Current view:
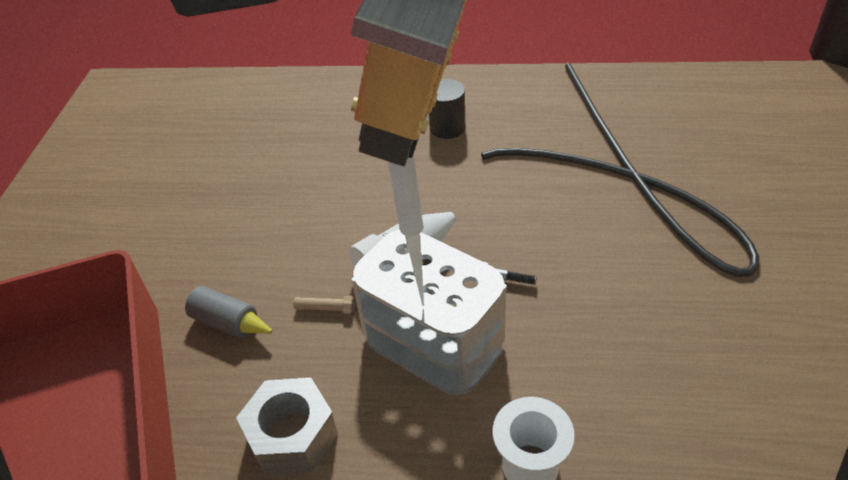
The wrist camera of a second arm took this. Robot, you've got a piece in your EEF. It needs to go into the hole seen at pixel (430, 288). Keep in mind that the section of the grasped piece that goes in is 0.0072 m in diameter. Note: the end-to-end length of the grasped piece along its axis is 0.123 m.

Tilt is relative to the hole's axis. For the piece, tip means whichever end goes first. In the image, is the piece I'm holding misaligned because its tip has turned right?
Yes

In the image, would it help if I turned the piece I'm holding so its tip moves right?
No

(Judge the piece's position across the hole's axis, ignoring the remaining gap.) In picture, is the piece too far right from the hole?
No

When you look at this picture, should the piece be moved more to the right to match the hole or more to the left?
right

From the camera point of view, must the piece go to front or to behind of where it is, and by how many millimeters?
To behind, 10 mm

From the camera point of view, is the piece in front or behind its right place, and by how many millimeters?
In front, 10 mm

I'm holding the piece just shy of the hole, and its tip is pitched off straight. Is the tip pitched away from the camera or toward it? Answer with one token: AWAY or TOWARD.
TOWARD

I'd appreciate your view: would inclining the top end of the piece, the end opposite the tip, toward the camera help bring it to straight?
Yes

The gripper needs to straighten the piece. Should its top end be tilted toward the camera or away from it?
toward
